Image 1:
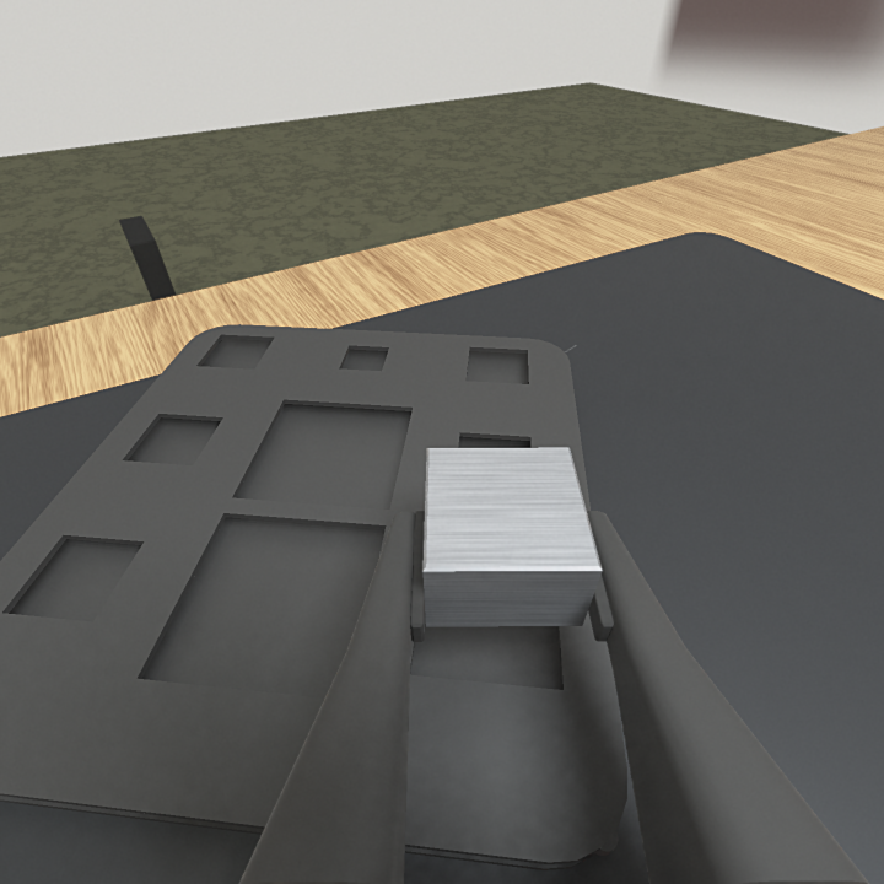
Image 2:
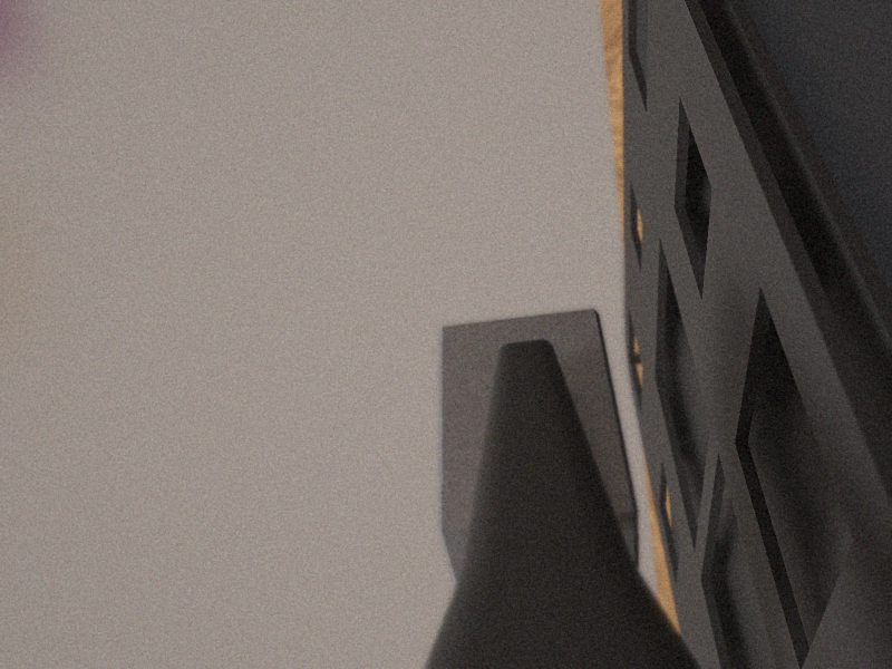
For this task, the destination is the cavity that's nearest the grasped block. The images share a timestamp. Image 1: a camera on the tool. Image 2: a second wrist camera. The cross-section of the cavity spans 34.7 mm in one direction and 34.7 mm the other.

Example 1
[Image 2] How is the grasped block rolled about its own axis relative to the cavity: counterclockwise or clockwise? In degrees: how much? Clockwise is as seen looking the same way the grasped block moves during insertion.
counterclockwise, 5.8°

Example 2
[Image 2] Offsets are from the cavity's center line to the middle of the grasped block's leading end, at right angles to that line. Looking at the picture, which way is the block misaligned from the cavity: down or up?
Up

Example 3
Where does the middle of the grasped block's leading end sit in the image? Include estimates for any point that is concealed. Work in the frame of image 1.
(497, 561)

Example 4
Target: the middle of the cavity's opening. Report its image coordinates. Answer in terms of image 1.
(488, 612)

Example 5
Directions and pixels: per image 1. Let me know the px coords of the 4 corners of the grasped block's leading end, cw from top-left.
(431, 509), (554, 509), (578, 624), (428, 625)

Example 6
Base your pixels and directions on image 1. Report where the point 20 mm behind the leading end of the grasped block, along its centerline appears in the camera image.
(504, 503)

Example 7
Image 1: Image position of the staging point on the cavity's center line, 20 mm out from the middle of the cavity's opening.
(493, 565)

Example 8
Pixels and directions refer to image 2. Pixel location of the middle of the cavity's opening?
(780, 480)

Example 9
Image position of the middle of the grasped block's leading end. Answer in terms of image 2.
(620, 482)

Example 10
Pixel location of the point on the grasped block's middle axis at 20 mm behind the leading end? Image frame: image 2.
(464, 497)

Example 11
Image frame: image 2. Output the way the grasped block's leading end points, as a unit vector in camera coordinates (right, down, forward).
[0.99, -0.12, -0.11]

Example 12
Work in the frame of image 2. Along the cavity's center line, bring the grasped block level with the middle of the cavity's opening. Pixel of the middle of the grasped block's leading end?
(778, 466)

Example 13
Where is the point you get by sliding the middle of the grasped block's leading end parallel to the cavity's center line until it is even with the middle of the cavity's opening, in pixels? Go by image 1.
(492, 607)

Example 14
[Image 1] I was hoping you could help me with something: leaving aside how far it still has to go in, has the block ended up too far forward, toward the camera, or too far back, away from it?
back

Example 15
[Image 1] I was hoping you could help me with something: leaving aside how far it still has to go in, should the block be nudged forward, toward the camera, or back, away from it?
forward
